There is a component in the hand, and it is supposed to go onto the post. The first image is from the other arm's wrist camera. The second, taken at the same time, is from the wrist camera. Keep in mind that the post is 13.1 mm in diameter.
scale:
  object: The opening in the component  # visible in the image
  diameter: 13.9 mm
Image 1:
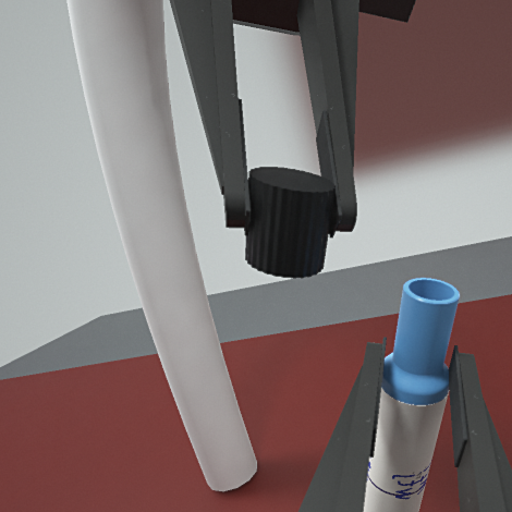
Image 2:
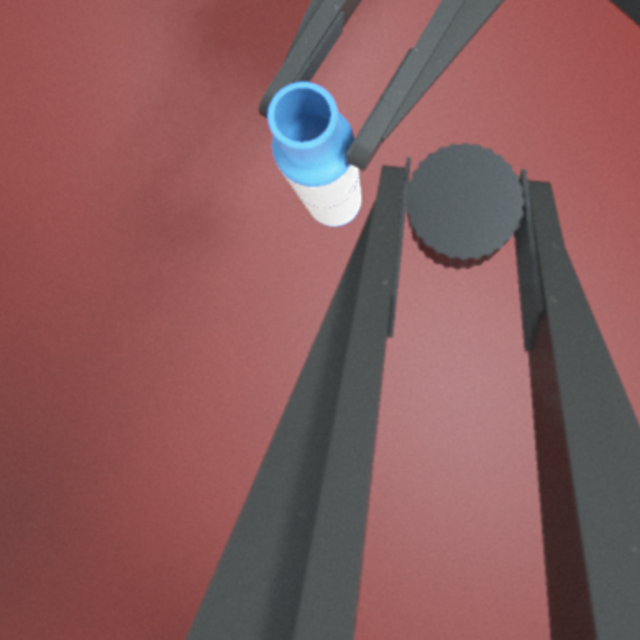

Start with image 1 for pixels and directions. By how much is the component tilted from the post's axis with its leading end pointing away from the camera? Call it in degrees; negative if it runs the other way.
0
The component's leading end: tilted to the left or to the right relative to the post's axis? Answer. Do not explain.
left
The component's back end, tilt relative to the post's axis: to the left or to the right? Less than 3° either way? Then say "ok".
right
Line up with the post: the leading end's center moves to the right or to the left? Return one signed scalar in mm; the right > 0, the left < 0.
+35
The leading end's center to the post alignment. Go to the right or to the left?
right
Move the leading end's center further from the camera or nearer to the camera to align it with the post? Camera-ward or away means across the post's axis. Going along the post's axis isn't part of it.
nearer
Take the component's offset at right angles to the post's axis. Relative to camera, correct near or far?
Near
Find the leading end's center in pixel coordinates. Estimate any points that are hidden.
(285, 260)
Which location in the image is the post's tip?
(431, 289)
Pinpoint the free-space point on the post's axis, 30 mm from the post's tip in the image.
(458, 151)
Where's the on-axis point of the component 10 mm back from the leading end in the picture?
(289, 220)
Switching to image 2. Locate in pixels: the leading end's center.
(458, 219)
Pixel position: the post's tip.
(302, 114)
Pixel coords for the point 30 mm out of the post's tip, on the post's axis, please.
(281, 57)
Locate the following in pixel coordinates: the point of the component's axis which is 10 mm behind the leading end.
(461, 209)
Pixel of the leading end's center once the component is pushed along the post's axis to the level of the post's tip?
(457, 219)
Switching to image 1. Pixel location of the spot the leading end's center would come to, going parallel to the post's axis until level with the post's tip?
(285, 264)
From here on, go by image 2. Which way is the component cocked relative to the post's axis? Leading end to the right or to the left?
right
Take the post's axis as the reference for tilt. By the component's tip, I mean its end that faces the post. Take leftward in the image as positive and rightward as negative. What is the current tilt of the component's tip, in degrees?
-5°
